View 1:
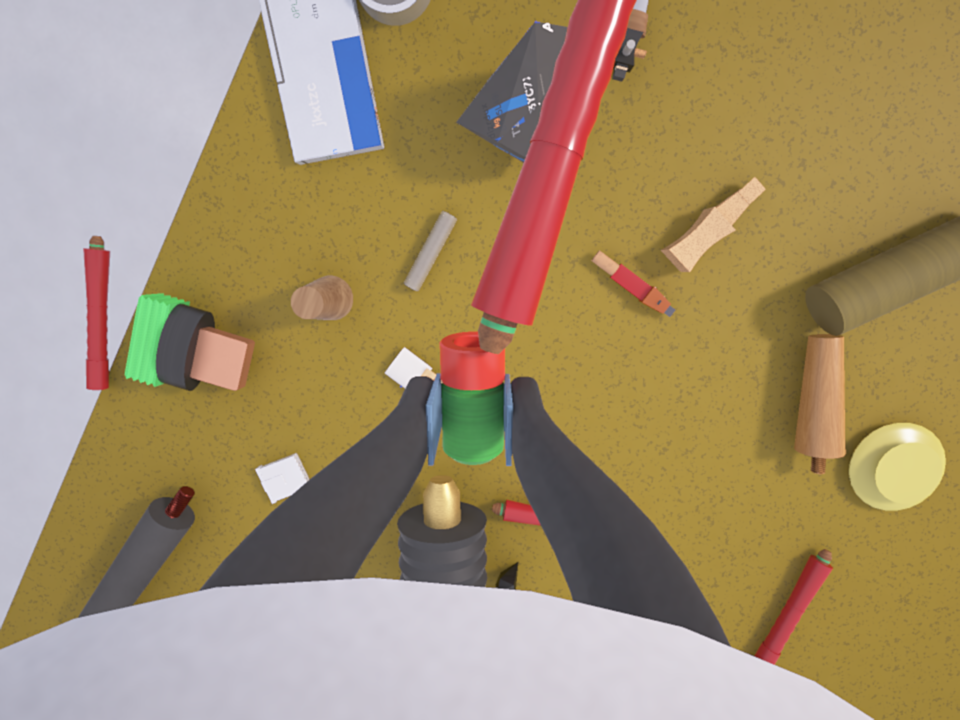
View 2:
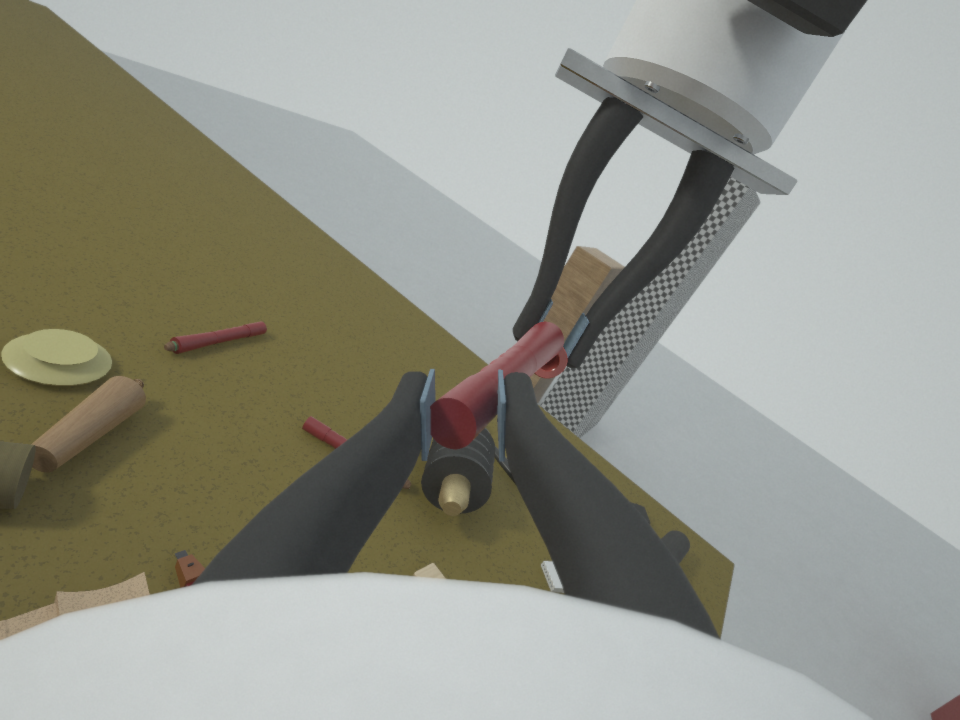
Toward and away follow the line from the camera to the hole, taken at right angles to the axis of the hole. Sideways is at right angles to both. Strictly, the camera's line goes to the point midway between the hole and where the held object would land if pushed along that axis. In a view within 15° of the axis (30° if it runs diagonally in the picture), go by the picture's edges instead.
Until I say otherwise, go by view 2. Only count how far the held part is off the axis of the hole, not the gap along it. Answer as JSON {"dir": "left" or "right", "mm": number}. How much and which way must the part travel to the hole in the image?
{"dir": "left", "mm": 5.1}

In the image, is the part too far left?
No

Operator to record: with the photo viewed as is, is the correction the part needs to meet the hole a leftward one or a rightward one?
Leftward

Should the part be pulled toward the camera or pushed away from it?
pushed

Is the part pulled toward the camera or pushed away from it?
pulled

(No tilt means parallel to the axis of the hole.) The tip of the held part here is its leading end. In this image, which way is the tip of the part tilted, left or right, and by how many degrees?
Right, 18 degrees

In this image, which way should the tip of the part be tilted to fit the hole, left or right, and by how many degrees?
Left, 18 degrees

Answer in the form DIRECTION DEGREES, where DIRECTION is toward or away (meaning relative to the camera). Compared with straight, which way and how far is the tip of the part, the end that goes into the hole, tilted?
away 10

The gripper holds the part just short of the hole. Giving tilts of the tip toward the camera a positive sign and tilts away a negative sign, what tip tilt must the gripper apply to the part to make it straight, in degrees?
+10°
